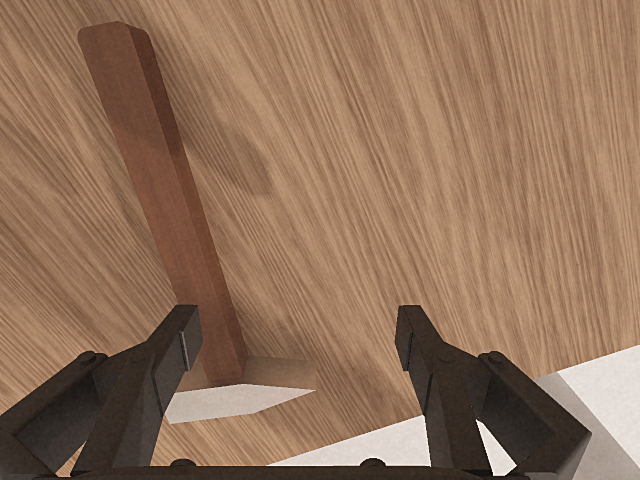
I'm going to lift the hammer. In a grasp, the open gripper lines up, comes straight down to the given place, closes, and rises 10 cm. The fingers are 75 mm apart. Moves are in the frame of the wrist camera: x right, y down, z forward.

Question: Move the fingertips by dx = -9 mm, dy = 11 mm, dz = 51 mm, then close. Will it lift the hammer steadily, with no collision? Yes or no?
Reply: No
